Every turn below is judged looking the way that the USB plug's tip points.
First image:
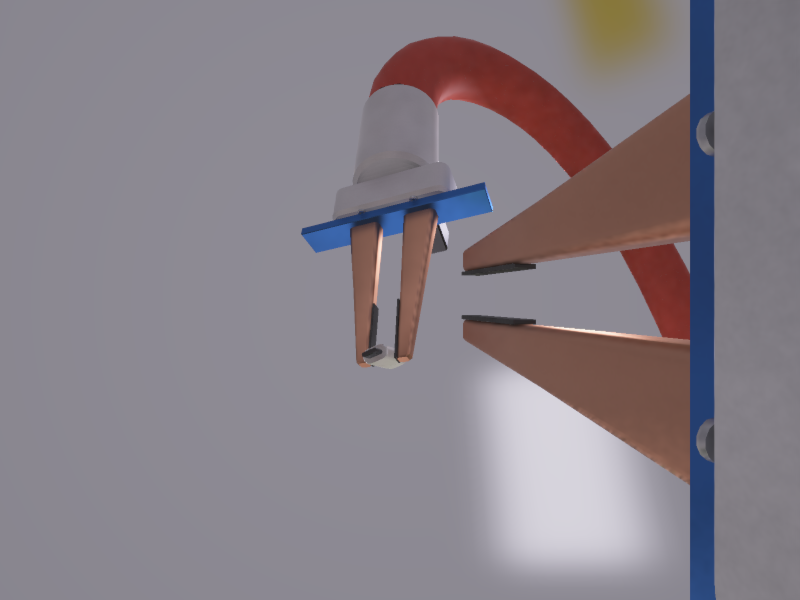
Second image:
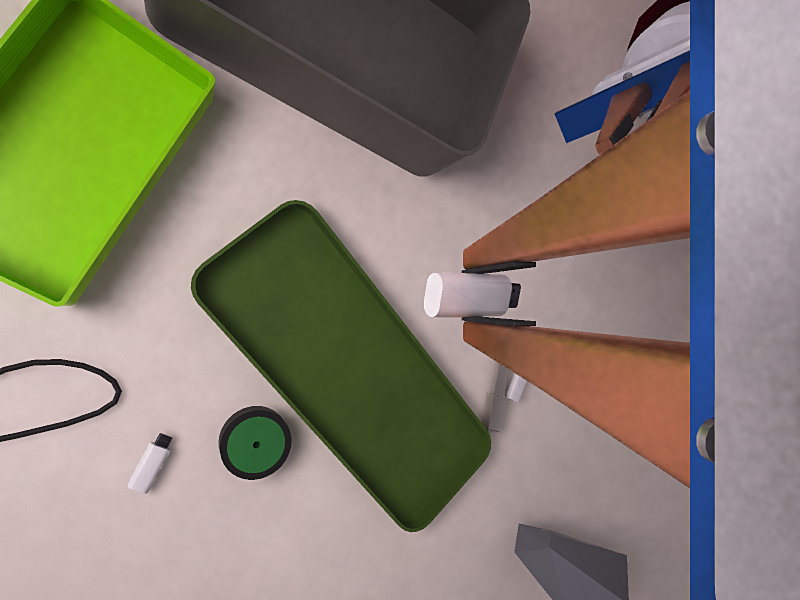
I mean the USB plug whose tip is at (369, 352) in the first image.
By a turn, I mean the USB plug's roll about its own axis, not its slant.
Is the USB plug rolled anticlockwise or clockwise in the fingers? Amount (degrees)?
Clockwise, 14°
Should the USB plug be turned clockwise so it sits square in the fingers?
No
